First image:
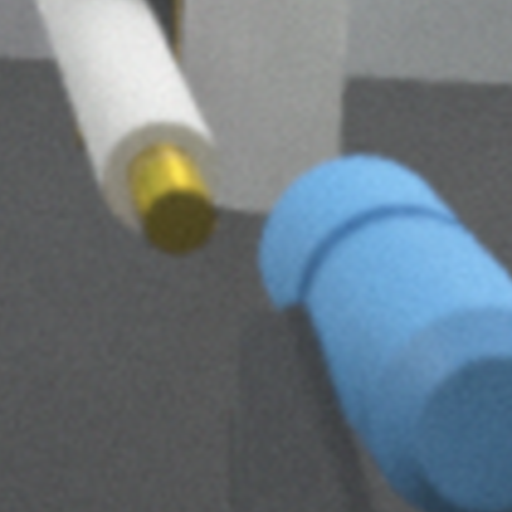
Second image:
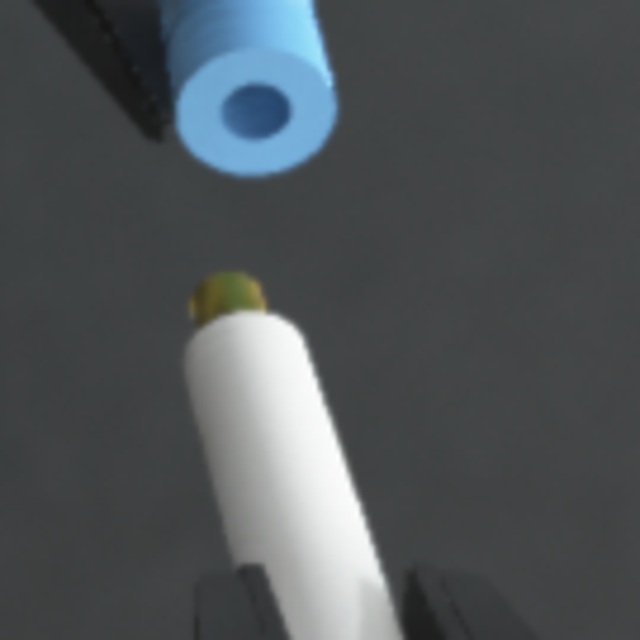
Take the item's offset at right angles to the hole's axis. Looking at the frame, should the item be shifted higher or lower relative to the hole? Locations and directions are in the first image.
Higher

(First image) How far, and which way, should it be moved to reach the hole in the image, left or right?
8.8 mm right

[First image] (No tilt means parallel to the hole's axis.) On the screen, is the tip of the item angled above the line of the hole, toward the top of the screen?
No

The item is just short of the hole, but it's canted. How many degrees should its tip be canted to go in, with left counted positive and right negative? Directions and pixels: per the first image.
-2°

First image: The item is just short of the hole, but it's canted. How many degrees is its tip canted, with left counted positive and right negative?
+2°

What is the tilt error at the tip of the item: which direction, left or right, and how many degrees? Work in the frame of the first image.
Left, 2°
